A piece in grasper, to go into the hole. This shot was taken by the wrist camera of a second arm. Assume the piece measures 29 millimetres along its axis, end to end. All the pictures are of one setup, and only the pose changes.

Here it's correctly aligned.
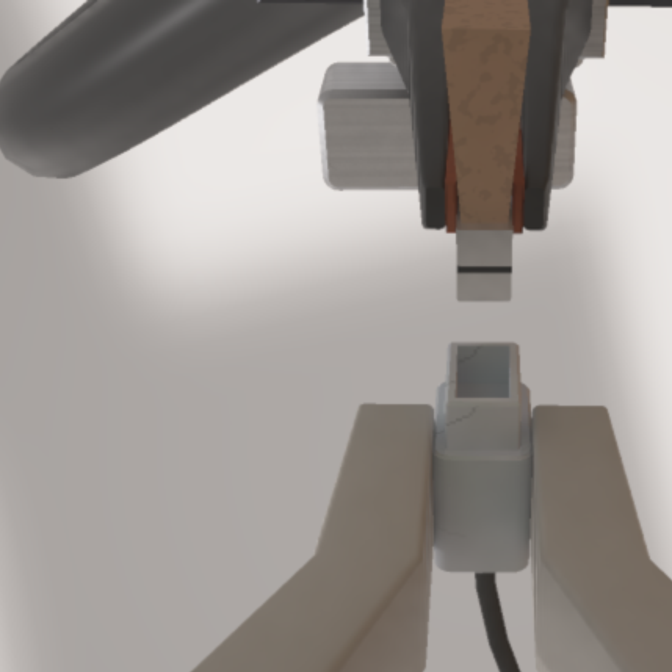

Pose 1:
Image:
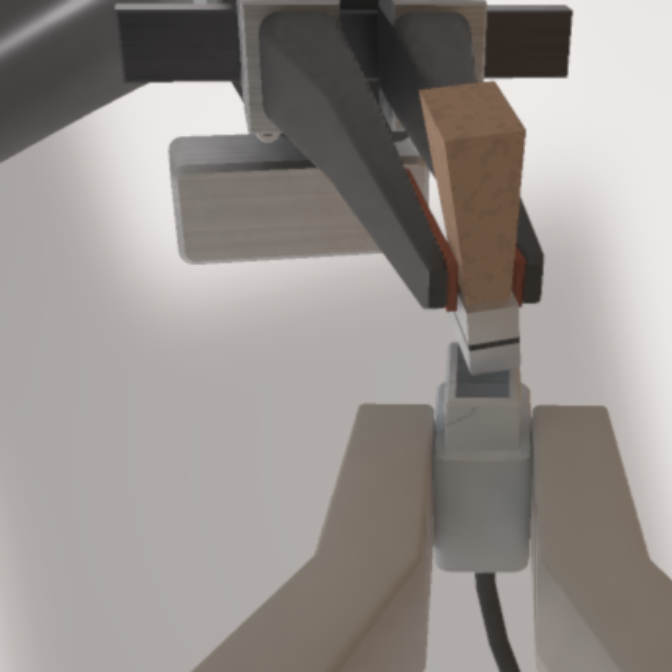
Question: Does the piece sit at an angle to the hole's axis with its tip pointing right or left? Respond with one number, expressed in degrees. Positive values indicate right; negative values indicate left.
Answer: 3

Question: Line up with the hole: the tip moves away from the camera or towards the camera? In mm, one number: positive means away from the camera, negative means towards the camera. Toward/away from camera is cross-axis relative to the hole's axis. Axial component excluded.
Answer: -1.6

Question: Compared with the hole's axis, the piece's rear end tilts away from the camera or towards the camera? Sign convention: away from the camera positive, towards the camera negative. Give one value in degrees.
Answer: -4

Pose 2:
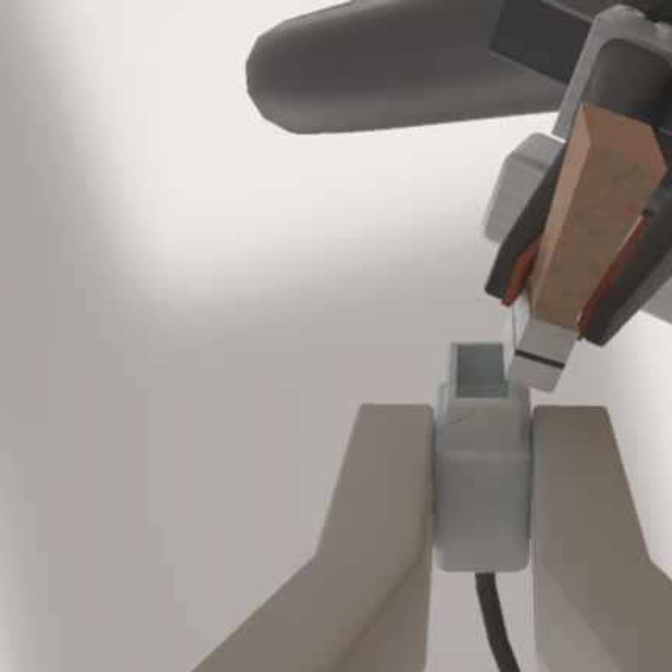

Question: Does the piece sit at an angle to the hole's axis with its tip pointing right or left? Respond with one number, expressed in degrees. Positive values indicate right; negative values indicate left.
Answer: -19

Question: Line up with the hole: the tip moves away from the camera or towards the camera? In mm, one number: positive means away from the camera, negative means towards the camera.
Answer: -0.1

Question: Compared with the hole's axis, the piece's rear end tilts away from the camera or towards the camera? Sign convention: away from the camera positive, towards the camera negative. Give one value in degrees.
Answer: 1

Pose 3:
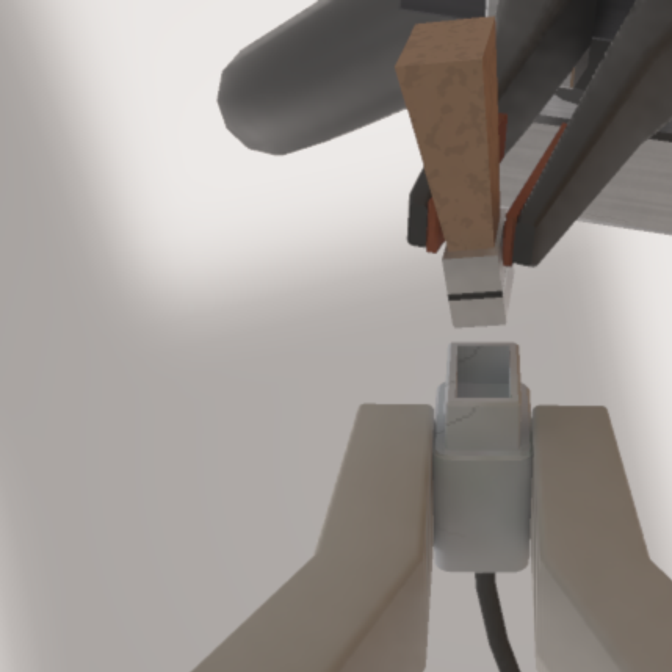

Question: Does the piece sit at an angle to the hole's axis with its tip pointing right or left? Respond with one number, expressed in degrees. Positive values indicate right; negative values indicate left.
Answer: 8

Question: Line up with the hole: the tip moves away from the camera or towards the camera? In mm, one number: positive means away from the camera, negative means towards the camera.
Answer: 1.5

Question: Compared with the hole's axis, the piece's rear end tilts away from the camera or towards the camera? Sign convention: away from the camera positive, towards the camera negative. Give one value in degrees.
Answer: -1

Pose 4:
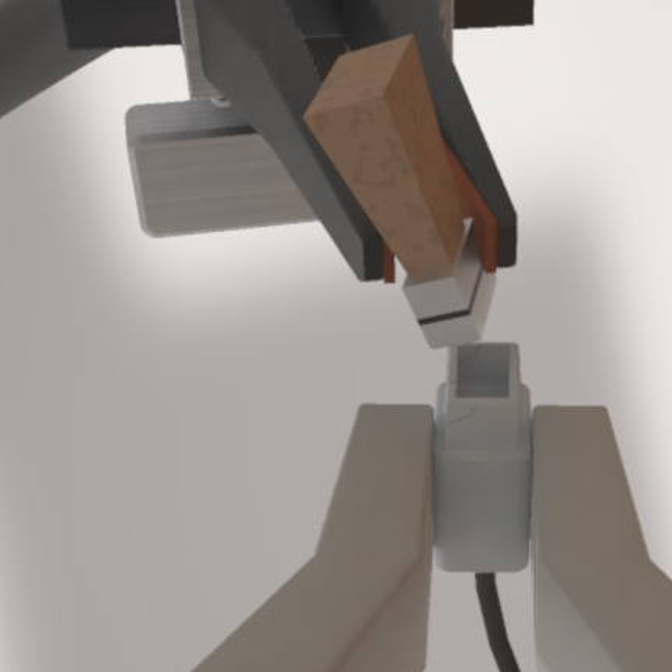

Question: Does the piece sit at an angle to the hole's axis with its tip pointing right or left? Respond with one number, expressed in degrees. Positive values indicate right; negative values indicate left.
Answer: 20

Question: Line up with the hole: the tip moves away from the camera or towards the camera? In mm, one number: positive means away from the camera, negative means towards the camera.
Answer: 3.5

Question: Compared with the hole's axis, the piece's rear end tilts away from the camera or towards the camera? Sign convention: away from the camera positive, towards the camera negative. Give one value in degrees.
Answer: -5

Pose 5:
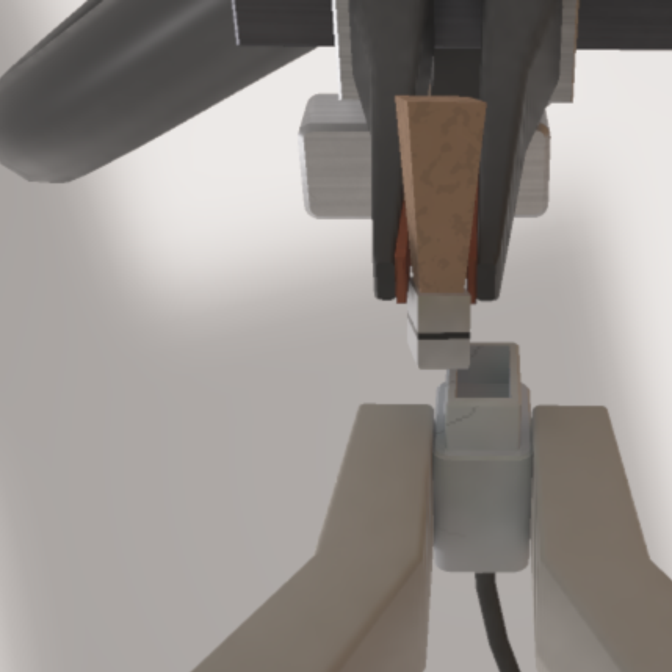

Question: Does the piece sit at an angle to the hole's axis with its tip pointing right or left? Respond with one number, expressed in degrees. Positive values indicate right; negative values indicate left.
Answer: -1

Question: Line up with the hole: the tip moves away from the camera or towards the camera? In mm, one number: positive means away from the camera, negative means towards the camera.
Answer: -0.2

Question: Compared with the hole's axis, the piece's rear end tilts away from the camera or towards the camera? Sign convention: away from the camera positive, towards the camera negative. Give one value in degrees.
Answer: 15

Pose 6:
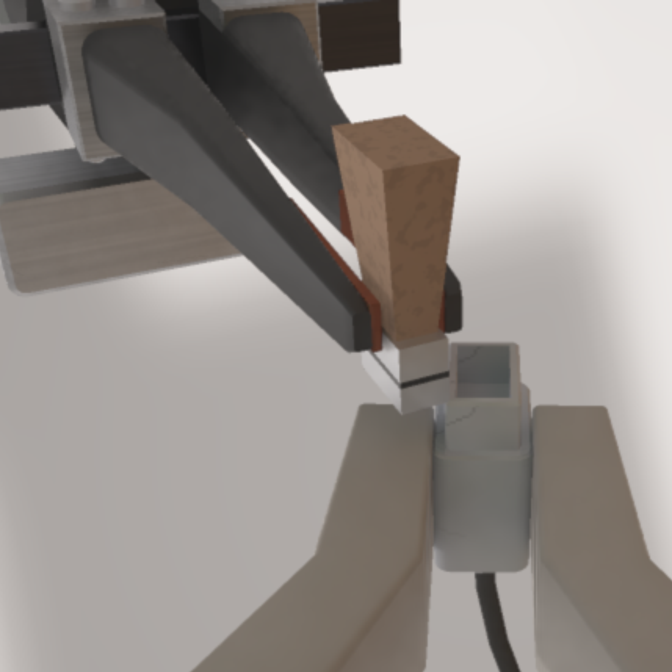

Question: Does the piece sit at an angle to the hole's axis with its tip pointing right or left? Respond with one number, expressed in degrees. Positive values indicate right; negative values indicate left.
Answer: 0

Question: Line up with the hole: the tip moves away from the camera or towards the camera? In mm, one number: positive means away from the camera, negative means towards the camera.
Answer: 3.5

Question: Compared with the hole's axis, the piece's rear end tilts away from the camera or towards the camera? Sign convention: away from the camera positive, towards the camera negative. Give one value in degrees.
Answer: 0
